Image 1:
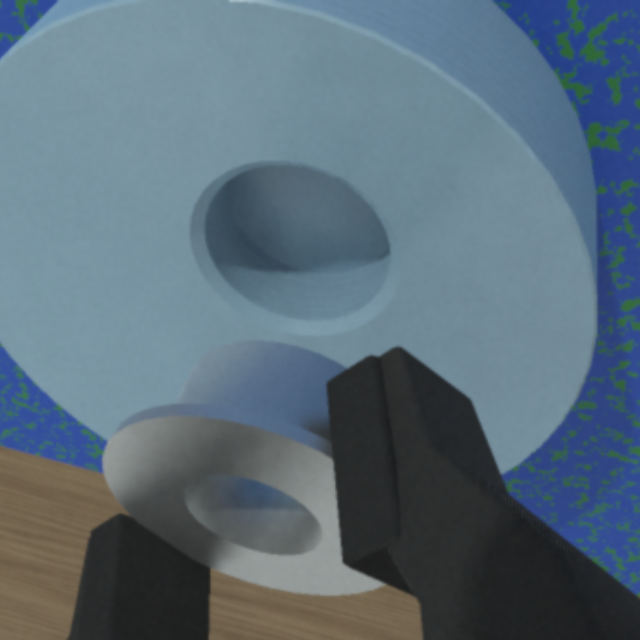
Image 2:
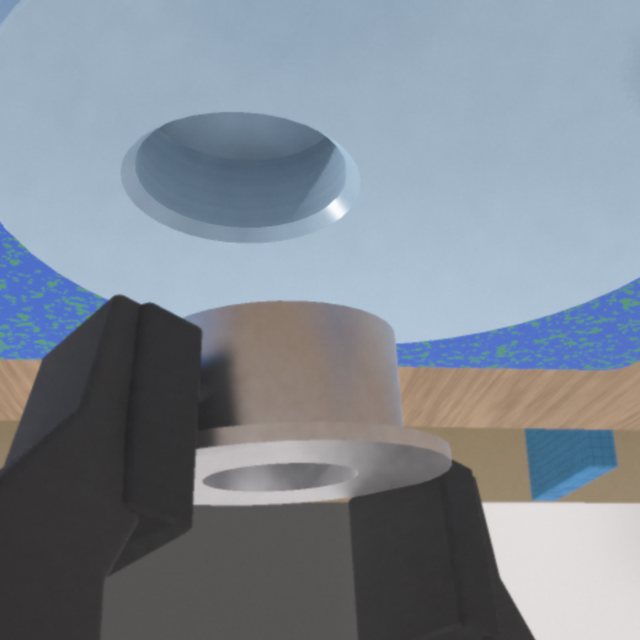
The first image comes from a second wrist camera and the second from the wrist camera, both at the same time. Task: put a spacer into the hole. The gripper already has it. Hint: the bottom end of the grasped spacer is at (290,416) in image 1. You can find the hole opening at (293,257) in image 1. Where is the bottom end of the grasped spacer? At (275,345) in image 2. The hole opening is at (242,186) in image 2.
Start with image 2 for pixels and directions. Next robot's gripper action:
Tilt the spacer's back end 3° left and 3° towards the camera, pivoting on its leading end. Move the spacer 5.1 mm left and 7.3 mm away from the camera. Then guide it straight in.
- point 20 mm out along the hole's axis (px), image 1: (263,337)
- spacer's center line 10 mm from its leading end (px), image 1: (270,469)
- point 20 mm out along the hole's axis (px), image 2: (239,302)
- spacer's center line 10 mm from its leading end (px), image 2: (278,416)
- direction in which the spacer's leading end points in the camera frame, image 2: [-0.06, -0.95, 0.31]
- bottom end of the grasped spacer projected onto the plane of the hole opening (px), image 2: (276,160)
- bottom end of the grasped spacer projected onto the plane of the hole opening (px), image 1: (330,288)
